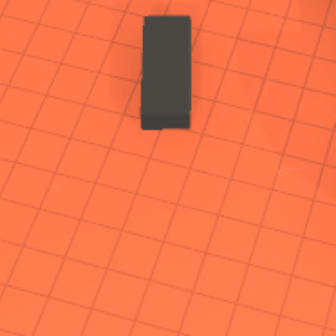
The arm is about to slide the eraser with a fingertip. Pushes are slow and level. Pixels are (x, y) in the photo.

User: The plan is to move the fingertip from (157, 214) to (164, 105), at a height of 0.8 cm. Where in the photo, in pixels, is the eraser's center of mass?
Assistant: (166, 71)

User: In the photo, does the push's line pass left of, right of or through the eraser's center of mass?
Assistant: Through it

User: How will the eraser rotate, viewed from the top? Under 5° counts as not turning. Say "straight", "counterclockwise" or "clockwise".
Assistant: straight
